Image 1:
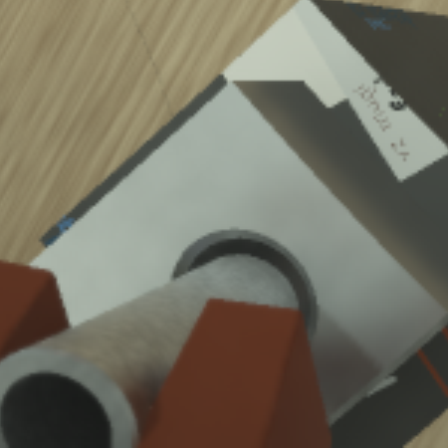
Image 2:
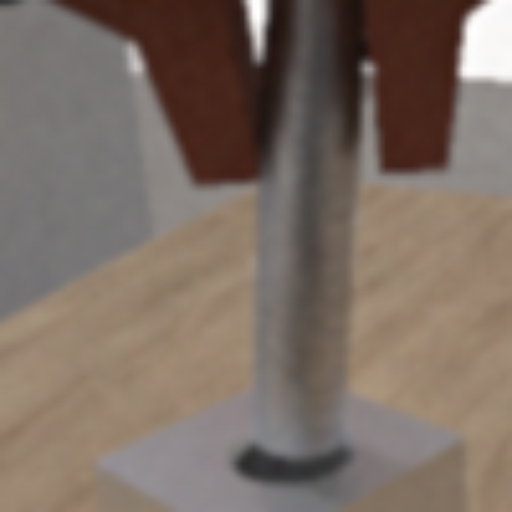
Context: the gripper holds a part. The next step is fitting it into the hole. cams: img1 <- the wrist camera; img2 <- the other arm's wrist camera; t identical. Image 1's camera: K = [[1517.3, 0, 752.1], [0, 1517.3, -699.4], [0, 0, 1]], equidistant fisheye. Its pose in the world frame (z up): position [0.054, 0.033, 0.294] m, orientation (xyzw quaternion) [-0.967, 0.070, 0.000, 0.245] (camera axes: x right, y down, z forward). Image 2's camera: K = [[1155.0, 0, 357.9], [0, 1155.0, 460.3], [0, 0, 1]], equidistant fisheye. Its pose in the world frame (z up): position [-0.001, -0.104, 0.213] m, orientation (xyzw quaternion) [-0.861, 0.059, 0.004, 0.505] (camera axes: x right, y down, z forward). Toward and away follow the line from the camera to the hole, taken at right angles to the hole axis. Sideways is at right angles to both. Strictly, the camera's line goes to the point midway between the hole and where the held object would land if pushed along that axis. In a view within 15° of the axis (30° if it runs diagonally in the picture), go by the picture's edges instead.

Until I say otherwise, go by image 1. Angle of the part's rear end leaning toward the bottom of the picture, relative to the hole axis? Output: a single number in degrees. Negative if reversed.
3
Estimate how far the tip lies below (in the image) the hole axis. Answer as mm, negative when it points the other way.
0.4
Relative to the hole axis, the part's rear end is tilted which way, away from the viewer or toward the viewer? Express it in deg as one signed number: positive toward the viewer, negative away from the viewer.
6
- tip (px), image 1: (243, 307)
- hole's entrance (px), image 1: (242, 303)
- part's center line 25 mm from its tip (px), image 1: (173, 353)
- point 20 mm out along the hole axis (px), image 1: (159, 333)
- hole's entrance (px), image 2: (291, 450)
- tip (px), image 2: (297, 434)
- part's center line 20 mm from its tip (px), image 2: (304, 269)
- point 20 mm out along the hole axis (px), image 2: (274, 287)
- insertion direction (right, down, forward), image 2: [0.07, 0.87, 0.49]
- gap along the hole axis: 2.0 mm
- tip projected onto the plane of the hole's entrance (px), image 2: (299, 450)
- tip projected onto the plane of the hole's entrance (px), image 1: (251, 304)
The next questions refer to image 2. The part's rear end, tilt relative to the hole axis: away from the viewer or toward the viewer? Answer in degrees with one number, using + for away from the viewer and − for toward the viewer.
-1
